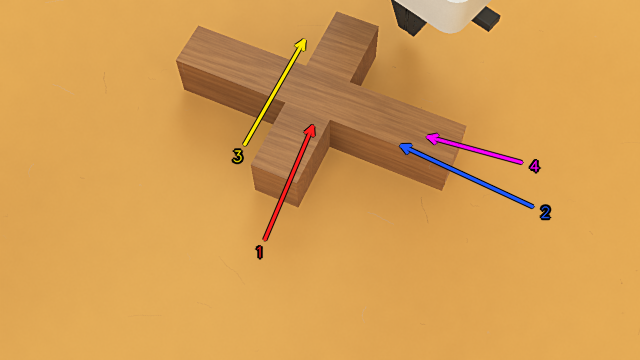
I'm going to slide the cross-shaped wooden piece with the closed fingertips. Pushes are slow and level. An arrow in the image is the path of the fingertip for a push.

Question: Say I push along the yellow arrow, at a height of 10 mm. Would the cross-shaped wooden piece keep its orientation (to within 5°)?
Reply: No
